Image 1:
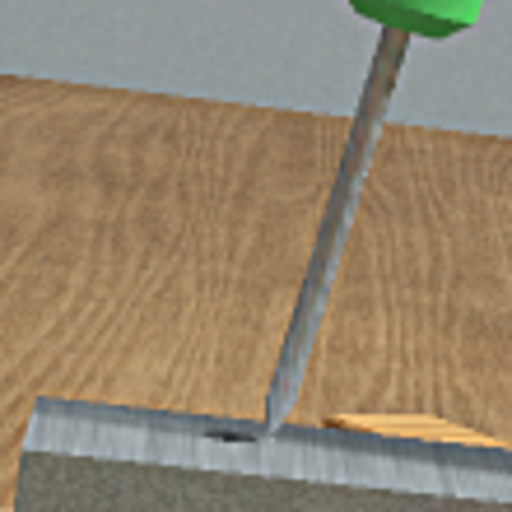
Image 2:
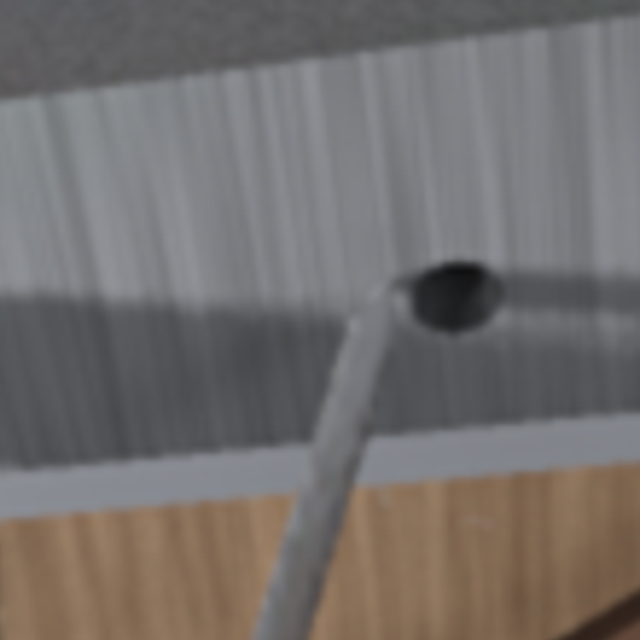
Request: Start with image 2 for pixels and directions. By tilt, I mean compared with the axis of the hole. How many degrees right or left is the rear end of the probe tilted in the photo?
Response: 10° left.

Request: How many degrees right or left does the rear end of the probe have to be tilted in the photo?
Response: 10° right.

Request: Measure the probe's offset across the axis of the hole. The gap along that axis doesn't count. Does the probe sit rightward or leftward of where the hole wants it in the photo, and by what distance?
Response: Leftward, 3.1 mm

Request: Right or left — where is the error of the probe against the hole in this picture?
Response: Left

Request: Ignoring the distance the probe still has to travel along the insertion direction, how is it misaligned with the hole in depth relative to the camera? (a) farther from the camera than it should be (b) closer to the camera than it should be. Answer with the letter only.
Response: b

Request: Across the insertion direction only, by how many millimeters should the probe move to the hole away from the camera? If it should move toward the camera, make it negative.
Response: +1.0 mm

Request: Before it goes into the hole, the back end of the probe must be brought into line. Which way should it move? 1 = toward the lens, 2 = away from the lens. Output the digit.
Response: 2

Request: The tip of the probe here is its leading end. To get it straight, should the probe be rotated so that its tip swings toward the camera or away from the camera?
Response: Toward the camera
